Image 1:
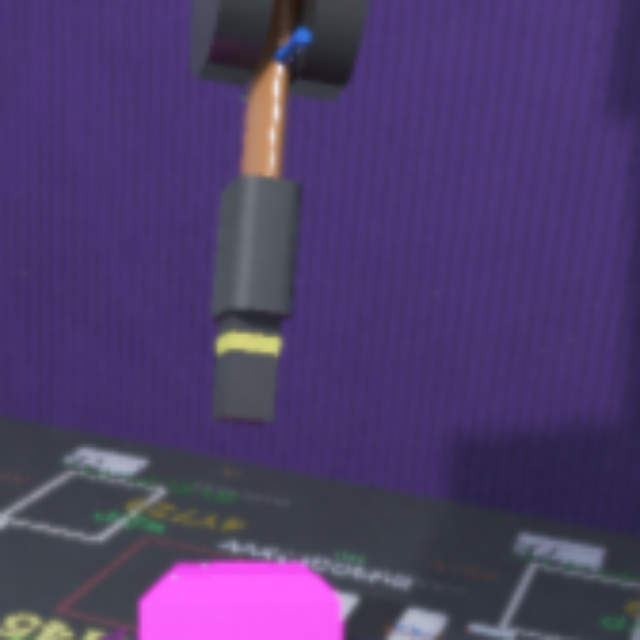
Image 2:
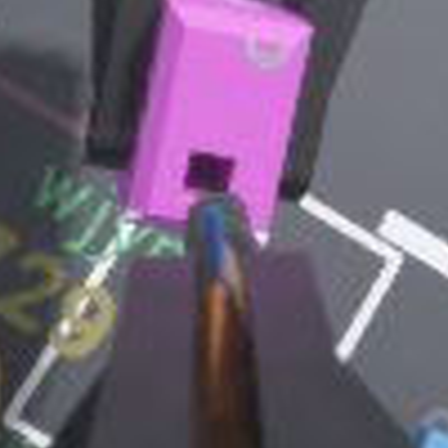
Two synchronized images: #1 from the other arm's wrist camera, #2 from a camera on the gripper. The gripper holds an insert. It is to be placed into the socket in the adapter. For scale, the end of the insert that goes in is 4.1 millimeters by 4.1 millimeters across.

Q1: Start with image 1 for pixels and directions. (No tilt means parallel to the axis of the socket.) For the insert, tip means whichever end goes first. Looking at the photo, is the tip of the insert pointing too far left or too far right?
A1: It's pointing too far left.
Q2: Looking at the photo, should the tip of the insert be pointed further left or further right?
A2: It should be pointed further right.
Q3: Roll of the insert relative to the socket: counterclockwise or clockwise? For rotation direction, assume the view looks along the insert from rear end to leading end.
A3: counterclockwise
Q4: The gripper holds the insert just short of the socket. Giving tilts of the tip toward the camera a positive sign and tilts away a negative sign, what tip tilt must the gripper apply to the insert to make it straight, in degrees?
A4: -3°
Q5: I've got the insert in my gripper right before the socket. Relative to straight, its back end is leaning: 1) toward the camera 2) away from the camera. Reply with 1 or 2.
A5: 2
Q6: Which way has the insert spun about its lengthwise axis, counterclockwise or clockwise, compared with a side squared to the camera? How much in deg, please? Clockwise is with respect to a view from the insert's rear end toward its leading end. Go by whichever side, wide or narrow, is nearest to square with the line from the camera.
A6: Can't tell exactly from this view: probably between 8° counterclockwise and 45° counterclockwise. A closer look or another angle would help.
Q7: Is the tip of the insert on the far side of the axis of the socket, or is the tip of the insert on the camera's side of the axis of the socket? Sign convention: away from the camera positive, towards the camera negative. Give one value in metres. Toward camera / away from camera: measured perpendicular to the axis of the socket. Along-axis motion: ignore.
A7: 0.0006
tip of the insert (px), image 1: [241, 420]
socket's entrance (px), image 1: [241, 566]
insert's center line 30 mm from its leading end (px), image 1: [270, 63]
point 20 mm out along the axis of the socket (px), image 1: [237, 322]
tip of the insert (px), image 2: [218, 214]
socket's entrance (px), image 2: [208, 177]
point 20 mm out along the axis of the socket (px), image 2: [233, 231]
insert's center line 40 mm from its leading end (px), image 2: [224, 384]
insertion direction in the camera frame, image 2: [-0.12, -0.20, 0.97]
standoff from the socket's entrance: 0.0120 m
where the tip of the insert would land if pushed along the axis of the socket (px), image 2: [204, 183]
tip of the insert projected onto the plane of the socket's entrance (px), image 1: [244, 565]
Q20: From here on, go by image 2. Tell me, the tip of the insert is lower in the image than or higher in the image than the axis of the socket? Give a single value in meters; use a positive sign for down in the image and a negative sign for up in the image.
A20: 0.0005
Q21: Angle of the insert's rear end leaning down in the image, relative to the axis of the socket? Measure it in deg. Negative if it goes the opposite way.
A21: 1
